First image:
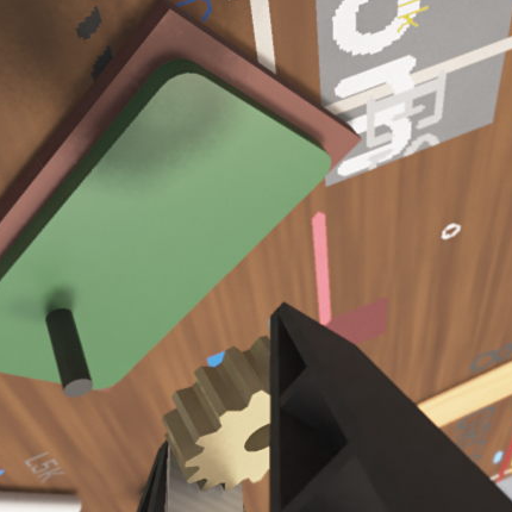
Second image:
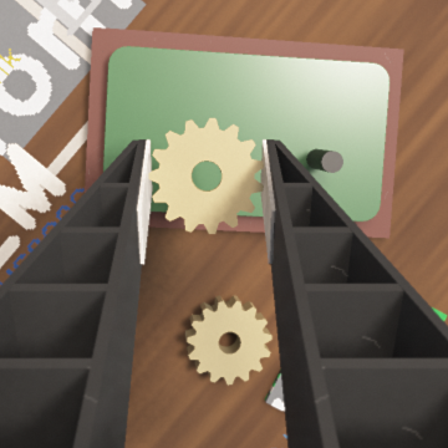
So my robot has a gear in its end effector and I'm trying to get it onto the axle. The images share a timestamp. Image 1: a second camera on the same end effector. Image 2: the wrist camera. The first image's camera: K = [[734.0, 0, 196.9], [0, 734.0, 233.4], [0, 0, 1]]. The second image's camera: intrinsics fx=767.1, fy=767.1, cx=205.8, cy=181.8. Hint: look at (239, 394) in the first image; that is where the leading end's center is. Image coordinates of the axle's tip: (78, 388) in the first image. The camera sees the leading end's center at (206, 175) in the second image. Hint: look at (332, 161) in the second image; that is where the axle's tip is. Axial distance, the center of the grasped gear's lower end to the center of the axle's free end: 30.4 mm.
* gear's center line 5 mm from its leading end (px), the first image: (254, 418)
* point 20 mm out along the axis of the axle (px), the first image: (101, 471)
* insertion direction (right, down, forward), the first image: [-0.33, -0.69, 0.65]
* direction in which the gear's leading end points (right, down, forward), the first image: [-0.43, -0.63, 0.65]
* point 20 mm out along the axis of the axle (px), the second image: (352, 165)
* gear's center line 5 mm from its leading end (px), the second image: (206, 176)
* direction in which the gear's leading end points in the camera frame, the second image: [0.00, -0.02, 1.00]
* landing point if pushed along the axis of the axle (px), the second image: (196, 169)
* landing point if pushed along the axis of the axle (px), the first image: (180, 262)

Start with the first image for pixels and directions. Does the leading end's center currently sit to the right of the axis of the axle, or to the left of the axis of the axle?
right

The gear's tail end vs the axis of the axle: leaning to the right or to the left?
right

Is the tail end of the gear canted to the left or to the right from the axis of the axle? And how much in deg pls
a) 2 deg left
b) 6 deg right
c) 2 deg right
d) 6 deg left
b

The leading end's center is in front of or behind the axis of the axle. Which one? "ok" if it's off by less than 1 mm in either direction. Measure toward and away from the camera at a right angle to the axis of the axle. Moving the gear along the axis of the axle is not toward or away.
in front

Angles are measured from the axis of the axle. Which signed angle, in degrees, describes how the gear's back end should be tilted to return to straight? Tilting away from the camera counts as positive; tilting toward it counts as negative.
+2°

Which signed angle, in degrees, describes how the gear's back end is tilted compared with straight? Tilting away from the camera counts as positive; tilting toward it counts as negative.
-2°
